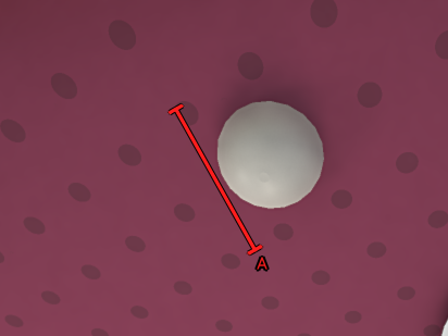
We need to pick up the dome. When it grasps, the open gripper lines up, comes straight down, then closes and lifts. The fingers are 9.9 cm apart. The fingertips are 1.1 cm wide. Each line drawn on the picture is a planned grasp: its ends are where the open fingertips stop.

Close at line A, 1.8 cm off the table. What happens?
The fingers miss it, and close on air.
